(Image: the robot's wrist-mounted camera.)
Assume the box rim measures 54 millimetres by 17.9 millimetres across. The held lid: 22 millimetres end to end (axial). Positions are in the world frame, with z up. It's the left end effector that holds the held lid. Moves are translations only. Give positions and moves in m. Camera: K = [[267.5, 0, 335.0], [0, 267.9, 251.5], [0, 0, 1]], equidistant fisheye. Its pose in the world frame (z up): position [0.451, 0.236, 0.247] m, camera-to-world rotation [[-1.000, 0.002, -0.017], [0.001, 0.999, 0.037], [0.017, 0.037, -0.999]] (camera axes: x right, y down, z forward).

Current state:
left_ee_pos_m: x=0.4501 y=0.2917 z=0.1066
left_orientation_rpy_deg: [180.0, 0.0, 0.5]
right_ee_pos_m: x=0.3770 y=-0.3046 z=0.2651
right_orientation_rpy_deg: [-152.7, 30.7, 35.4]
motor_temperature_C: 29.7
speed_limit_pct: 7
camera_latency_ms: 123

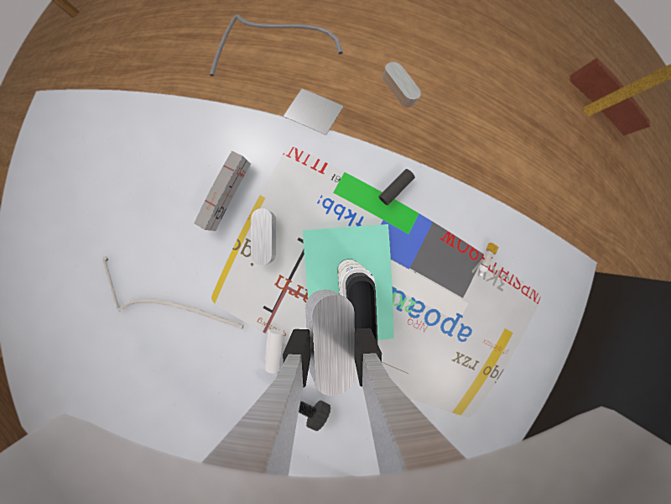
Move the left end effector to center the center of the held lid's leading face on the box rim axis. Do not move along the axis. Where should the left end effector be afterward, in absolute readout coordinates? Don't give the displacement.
x=0.4260 y=0.2824 z=0.1066
